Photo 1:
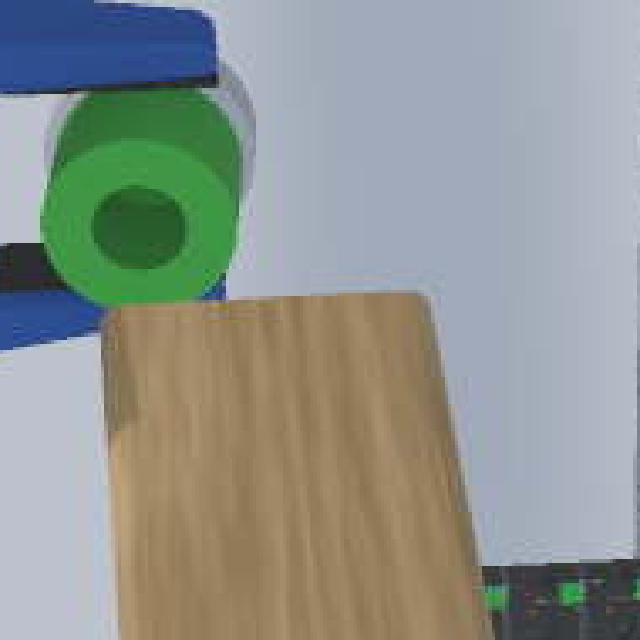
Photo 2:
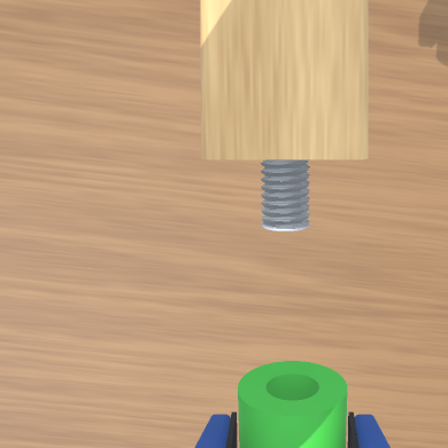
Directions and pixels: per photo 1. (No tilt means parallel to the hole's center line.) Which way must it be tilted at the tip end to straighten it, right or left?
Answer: right
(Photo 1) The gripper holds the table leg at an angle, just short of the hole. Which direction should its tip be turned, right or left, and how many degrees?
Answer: Right, 5 degrees
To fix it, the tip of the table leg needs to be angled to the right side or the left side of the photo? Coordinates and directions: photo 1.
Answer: It needs to be angled to the right side.
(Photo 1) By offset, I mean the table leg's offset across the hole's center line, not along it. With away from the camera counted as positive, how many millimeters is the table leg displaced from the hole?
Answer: -3.0 mm
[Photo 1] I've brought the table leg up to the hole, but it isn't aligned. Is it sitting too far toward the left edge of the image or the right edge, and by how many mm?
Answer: The right edge, 13.6 mm
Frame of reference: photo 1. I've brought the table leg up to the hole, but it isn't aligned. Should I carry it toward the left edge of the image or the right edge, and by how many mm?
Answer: The left edge, 13.6 mm
